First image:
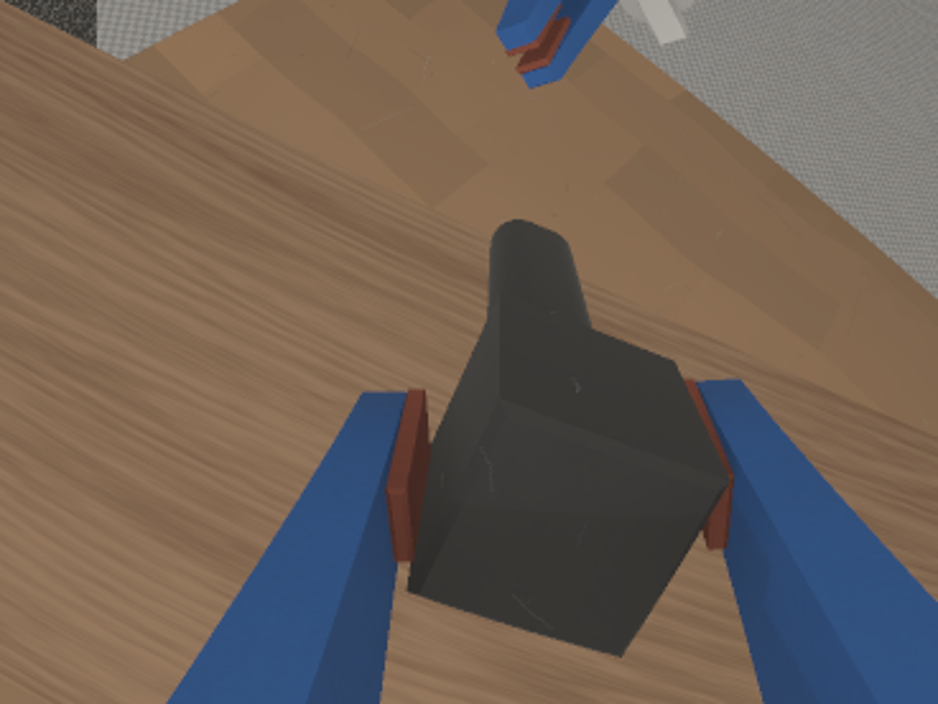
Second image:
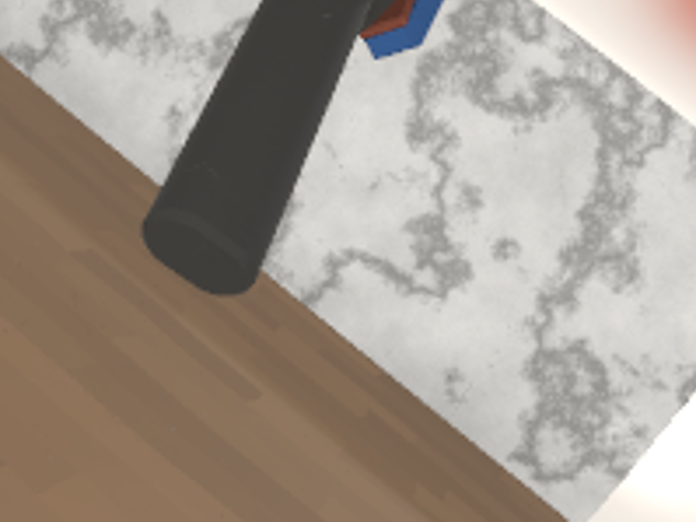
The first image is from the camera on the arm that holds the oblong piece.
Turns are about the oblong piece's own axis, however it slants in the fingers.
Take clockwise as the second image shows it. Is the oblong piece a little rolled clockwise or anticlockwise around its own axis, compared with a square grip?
Anticlockwise
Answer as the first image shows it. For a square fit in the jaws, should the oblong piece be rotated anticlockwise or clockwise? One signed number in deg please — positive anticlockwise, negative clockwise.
+25.2
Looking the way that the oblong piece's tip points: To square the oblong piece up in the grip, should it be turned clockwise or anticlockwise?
Anticlockwise
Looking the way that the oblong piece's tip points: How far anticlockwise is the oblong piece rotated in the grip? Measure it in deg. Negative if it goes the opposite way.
-25.2
